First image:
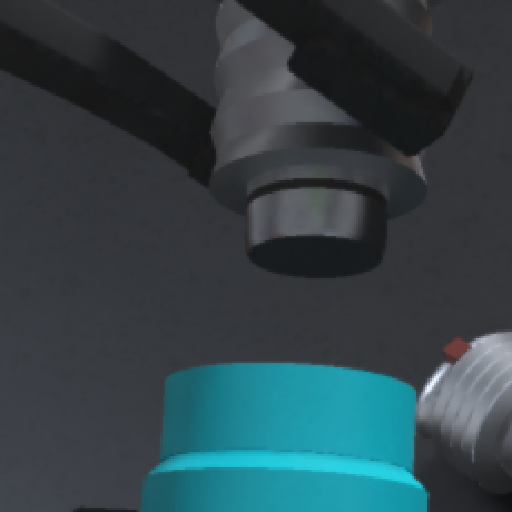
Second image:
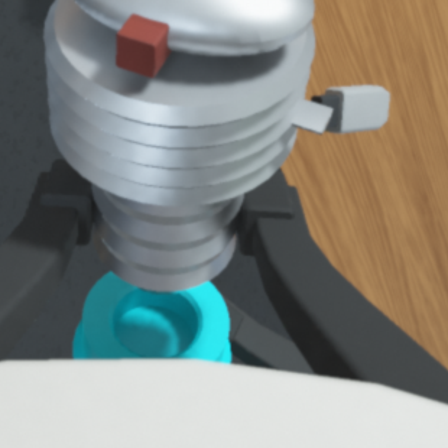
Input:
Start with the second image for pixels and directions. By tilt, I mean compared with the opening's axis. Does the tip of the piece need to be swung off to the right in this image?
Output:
No.

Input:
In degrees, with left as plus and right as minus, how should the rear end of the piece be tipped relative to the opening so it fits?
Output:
-2.1°

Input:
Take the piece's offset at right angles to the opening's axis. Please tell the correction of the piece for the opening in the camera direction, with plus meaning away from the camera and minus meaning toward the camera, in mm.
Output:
-2 mm

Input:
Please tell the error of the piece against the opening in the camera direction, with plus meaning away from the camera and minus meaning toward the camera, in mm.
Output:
+2 mm

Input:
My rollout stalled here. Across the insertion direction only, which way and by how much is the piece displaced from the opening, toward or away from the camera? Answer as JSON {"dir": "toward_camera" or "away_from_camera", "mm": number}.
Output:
{"dir": "away_from_camera", "mm": 2}
